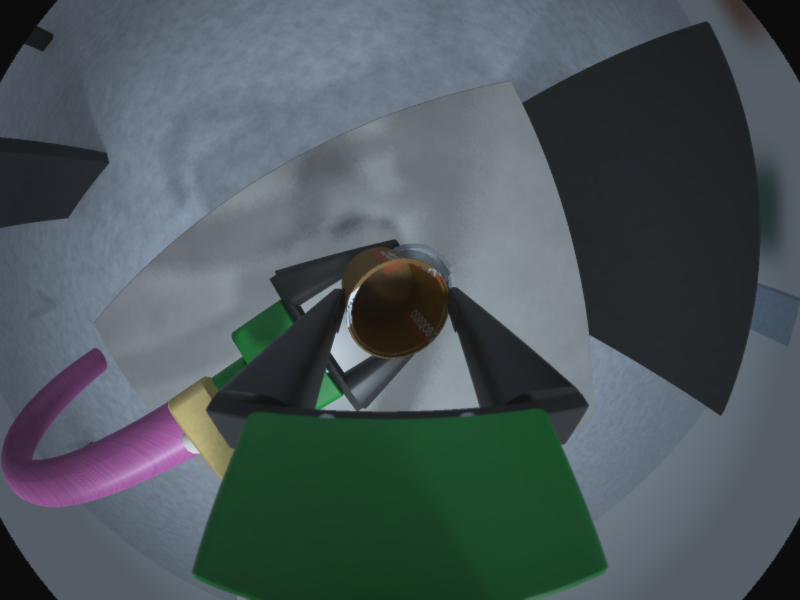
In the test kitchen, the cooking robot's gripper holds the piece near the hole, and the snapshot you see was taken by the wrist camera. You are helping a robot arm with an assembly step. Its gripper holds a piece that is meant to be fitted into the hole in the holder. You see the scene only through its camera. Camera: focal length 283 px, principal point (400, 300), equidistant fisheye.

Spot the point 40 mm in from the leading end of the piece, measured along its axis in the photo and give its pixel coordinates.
(398, 309)
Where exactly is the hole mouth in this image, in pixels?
(414, 286)
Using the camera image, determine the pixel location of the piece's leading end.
(378, 283)
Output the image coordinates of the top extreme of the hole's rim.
(414, 247)
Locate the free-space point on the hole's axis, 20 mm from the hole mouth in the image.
(419, 288)
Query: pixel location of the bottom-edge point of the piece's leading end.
(376, 318)
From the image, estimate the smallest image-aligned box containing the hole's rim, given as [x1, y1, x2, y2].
[375, 247, 451, 324]
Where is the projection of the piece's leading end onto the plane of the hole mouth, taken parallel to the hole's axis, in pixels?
(378, 283)
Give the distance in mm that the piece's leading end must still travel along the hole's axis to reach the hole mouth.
Can't tell exactly from nearly end-on: probably 0 to 17 mm. A look from the side would help.
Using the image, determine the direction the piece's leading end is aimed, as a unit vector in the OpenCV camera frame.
[-0.31, -0.36, 0.88]
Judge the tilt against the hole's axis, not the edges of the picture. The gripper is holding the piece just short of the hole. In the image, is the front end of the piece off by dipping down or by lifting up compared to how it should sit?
up
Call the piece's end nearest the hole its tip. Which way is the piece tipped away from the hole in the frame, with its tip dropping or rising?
rising
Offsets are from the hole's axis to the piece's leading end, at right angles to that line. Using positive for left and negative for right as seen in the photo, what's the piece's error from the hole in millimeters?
+23.2 mm
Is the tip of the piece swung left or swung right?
It's swung left.
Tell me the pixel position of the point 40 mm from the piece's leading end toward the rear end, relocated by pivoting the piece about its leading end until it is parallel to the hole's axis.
(379, 287)
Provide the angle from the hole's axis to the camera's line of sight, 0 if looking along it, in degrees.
9 deg
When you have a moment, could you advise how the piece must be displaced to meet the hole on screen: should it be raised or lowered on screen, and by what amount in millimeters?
Lowered, 2.2 mm
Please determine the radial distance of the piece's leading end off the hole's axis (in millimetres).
23.3 mm
